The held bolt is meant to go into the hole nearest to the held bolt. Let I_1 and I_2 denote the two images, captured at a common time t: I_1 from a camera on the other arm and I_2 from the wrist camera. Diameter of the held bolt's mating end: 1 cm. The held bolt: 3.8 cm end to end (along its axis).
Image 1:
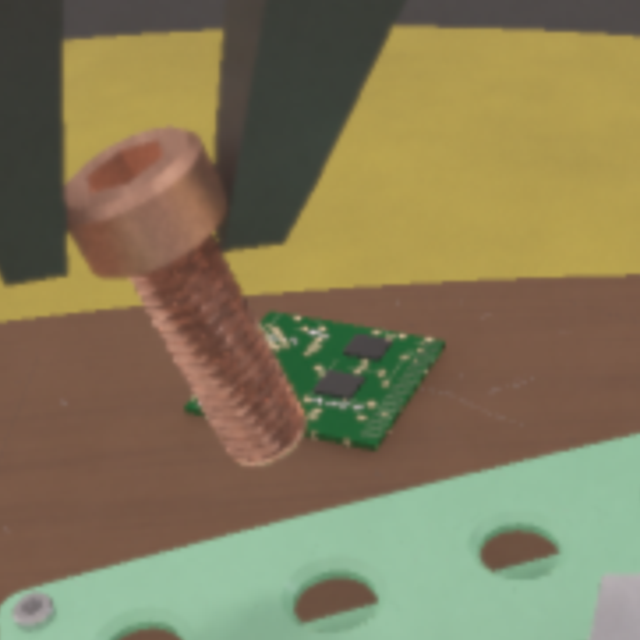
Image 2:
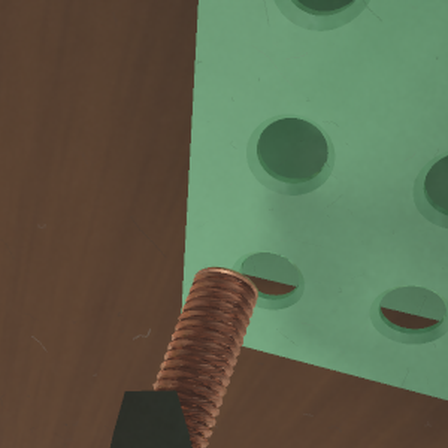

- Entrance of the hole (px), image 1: (334, 593)
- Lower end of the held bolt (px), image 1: (268, 437)
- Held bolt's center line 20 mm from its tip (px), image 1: (197, 304)
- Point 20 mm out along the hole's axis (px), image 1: (319, 473)
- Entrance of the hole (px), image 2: (289, 156)
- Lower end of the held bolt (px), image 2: (226, 285)
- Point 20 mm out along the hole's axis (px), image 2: (254, 236)
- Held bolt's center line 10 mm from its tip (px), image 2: (205, 344)
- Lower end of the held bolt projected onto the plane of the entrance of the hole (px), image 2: (273, 182)
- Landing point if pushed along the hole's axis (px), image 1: (293, 594)
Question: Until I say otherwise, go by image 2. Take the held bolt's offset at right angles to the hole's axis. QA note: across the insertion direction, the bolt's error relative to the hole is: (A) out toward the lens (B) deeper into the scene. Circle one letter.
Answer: B
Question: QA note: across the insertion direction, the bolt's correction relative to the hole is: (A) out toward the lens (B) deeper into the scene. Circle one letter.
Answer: A
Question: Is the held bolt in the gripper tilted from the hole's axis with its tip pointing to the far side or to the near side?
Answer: Near side
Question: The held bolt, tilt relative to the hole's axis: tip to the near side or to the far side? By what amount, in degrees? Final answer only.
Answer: 16 deg to the near side
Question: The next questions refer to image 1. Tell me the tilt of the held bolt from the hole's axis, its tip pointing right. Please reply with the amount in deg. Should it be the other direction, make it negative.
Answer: 16
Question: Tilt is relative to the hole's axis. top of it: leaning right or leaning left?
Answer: left
